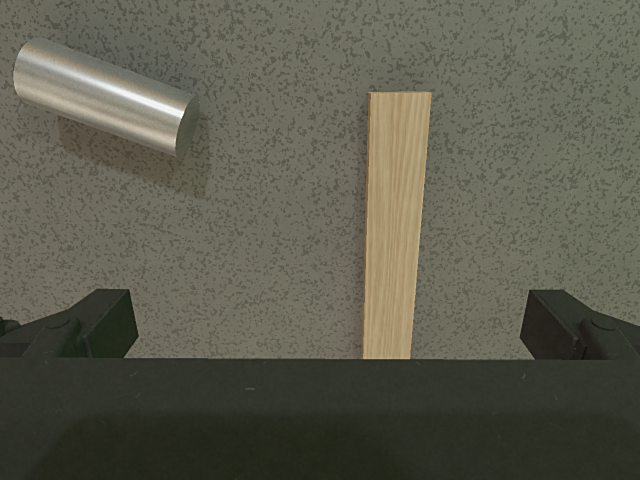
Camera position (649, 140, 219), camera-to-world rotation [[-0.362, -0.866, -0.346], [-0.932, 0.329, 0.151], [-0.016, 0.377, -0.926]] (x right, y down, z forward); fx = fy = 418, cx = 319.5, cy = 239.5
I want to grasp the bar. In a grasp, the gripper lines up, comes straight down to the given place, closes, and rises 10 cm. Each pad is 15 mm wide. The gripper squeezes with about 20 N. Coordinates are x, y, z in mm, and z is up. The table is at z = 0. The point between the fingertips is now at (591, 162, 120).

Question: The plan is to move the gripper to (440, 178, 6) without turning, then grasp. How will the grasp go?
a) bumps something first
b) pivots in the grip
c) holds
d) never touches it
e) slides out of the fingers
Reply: c

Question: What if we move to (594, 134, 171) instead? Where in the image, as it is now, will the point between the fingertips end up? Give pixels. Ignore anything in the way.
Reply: (496, 426)

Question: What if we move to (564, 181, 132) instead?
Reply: (297, 436)
